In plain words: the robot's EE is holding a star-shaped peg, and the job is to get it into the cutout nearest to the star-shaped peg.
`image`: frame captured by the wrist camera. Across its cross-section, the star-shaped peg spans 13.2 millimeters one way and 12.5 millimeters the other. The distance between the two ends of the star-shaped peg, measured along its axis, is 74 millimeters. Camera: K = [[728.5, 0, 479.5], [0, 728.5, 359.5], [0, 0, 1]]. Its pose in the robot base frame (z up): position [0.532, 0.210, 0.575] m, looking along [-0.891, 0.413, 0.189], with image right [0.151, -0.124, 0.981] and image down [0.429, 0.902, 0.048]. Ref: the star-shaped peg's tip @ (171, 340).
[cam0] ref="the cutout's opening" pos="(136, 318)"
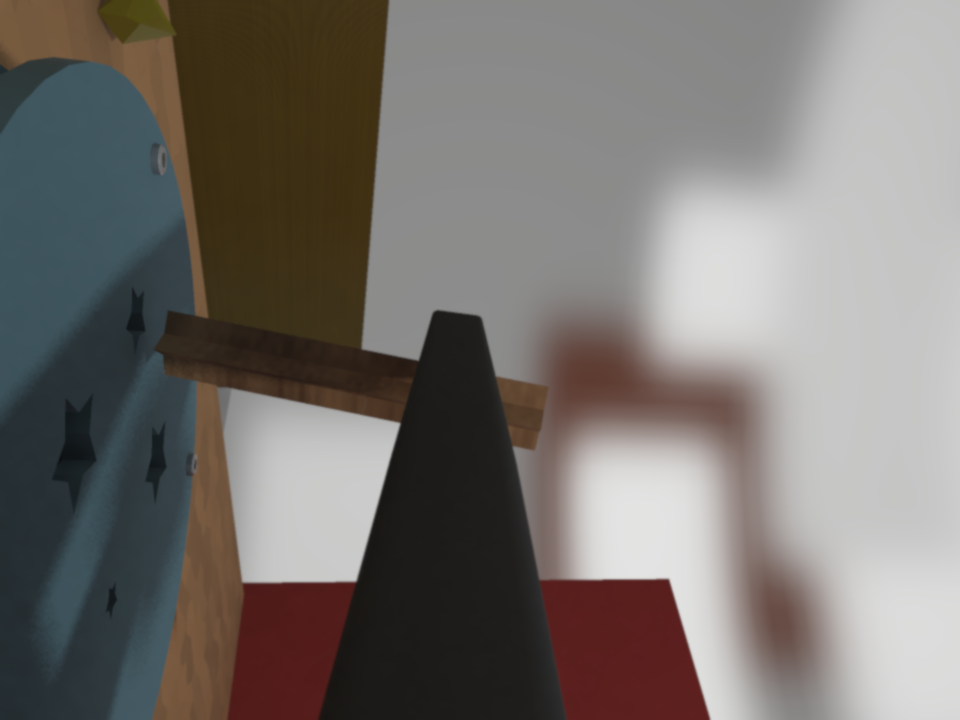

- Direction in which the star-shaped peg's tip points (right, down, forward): [-0.98, -0.20, 0.04]
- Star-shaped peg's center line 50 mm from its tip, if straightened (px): (425, 352)
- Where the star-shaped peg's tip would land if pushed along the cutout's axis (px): (140, 338)
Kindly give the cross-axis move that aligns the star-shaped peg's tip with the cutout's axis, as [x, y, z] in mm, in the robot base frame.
[1.7, -4.9, 0.0]
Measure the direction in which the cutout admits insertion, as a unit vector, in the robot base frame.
[0.00, 0.00, -1.00]
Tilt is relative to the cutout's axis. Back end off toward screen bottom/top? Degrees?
Toward screen bottom, 8.3°
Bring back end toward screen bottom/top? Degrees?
Toward screen top, 8.3°
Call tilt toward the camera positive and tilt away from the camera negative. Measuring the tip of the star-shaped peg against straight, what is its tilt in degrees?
-13.6°
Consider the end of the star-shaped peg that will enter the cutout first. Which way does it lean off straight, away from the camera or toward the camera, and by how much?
Away from the camera, 13.6°
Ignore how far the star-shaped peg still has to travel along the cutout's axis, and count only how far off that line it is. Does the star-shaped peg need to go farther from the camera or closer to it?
Closer to the camera, by 3.5 mm.
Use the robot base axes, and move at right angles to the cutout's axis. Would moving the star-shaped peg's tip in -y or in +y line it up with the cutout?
-y
